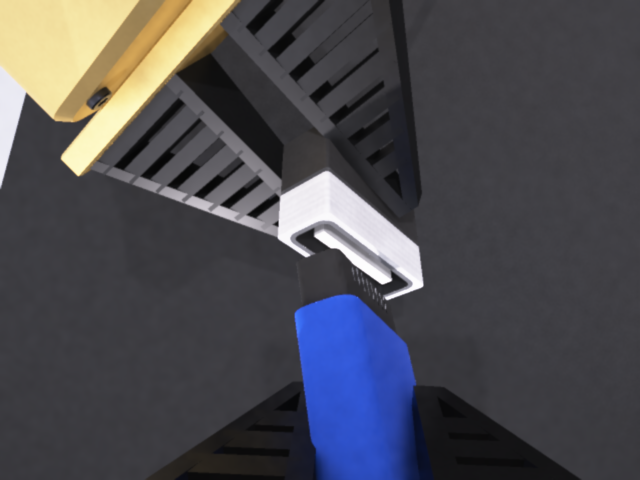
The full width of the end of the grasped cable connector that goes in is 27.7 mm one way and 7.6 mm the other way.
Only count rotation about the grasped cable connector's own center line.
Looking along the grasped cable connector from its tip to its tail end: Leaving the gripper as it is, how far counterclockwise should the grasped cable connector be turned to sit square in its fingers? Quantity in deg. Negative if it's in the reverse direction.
22.3
